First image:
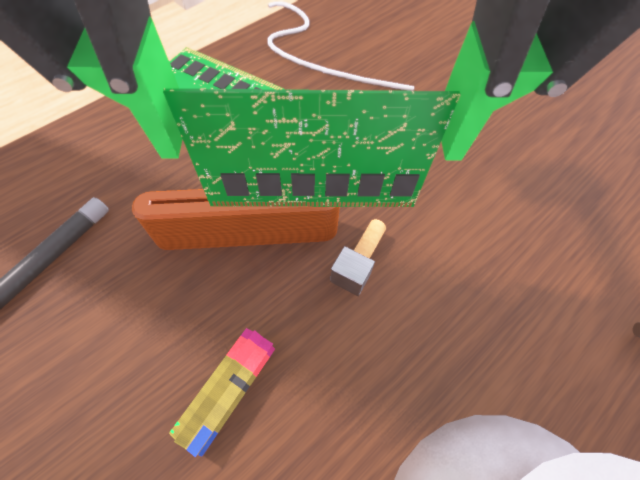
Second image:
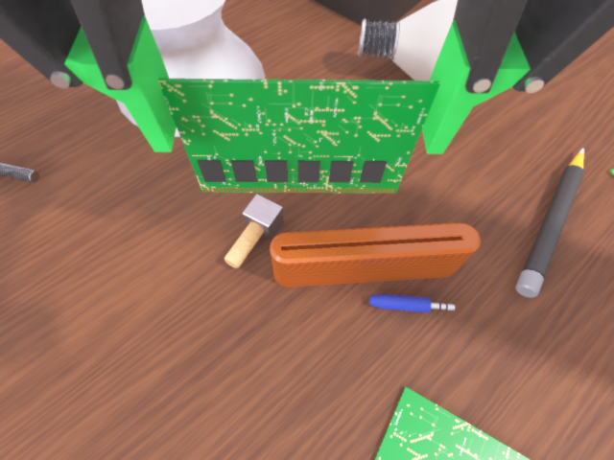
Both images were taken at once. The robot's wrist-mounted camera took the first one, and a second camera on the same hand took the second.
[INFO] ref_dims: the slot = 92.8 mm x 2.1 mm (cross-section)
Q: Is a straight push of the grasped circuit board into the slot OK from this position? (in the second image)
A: Not yet. Turn the grasped circuit board 4° counterclockwise, as seen from its tail end. Move the grasped circuit board 4.0 cm right and 1.0 cm to the near side. Then push it straight in.

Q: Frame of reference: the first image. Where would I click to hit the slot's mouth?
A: (241, 197)

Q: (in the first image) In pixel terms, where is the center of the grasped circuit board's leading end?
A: (312, 205)

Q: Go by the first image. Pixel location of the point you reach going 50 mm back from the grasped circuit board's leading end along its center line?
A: (312, 125)

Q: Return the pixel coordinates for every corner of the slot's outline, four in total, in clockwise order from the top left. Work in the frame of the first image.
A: (154, 200), (326, 191), (326, 195), (153, 203)

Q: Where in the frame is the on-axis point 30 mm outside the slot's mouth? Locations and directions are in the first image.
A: (230, 159)

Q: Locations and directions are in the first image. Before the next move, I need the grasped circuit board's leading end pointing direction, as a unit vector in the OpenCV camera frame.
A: [-0.02, 0.47, 0.88]

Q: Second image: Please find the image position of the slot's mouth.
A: (373, 242)

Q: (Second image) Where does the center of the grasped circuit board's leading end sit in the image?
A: (299, 191)

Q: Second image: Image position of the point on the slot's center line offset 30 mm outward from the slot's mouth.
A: (385, 212)

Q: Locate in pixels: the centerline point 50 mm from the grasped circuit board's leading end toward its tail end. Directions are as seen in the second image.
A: (300, 113)

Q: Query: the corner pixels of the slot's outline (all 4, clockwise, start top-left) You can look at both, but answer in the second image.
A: (284, 245), (458, 235), (459, 239), (284, 249)

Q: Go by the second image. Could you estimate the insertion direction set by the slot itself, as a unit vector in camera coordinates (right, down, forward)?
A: [-0.02, 0.47, 0.88]

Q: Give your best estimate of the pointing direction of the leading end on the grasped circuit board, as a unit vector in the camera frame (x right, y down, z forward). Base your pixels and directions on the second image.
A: [-0.02, 0.47, 0.88]

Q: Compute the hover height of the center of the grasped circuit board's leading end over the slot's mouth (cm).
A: 2.0 cm

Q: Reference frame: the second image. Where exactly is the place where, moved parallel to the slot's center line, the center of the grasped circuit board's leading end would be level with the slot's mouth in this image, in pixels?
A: (299, 212)

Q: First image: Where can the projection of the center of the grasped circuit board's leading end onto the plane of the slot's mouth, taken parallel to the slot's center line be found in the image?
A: (312, 227)
